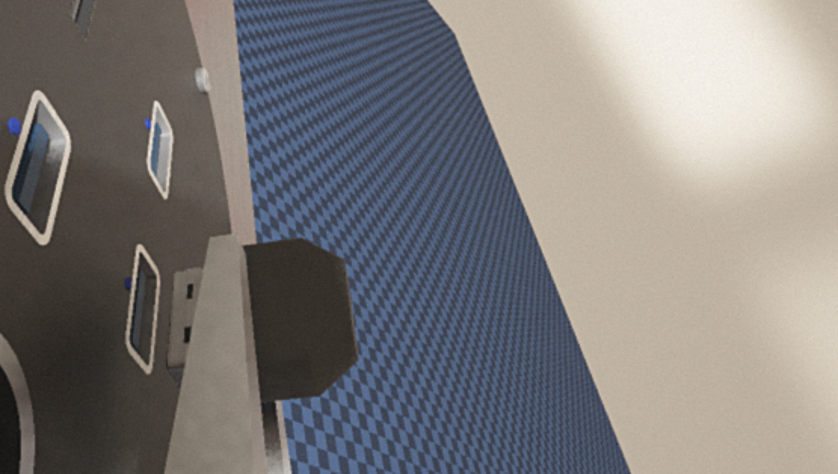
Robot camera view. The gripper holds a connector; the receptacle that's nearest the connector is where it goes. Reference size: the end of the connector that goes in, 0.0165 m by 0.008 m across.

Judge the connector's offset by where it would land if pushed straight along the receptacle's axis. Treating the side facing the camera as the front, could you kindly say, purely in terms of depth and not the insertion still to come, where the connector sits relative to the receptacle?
In front of it
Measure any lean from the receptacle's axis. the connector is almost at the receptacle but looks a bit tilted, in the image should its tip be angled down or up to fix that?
its tip should be angled down.
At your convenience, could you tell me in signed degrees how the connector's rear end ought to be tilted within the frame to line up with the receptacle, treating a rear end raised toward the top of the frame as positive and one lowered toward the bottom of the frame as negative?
+1.8°
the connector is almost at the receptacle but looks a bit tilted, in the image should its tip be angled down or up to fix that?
its tip should be angled down.
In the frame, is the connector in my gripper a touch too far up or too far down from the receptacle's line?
down
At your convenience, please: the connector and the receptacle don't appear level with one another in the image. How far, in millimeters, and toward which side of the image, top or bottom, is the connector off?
Toward the bottom, 4 mm
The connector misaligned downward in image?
Yes
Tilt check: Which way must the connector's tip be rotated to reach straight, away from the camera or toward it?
The tip must be rotated 2.5° away from the camera.
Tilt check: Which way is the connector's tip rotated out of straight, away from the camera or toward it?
The tip is rotated 2.5° toward the camera.
